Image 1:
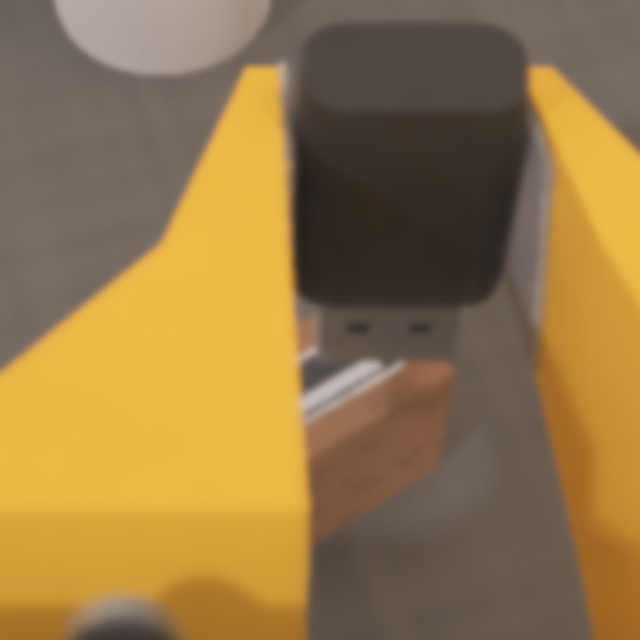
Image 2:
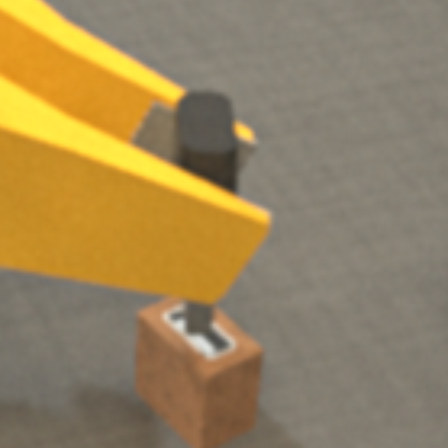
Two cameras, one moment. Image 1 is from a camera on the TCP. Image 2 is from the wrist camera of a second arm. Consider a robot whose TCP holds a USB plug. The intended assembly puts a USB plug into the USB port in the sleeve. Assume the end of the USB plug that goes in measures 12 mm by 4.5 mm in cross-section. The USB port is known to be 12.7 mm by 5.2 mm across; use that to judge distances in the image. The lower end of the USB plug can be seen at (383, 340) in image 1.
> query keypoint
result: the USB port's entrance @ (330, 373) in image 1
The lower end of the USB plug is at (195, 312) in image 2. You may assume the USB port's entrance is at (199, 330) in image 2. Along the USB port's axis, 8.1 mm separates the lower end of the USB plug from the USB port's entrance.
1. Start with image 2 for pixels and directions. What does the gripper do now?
Turn the USB plug 33° anticlockwise, as seen from its upper end. Shift the USB plug 0.8 mm to the right and 4.5 mm away from the viewer. Then guide it straight in.

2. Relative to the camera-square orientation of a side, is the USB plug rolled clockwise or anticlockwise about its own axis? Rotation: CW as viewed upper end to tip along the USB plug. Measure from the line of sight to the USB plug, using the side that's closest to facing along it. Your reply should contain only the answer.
Anticlockwise
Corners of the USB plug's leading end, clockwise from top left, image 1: (315, 318), (449, 318), (453, 363), (316, 363)
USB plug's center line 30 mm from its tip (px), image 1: (407, 130)
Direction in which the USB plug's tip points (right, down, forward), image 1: [0.00, 0.66, 0.75]
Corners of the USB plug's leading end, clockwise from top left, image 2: (179, 288), (206, 288), (212, 336), (184, 336)
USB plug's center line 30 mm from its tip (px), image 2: (204, 162)
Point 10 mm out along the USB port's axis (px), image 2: (202, 285)
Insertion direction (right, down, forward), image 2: [0.04, 0.71, 0.70]
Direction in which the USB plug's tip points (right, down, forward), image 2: [0.04, 0.71, 0.70]
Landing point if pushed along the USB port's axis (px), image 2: (193, 348)
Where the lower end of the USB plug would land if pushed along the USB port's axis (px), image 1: (378, 387)
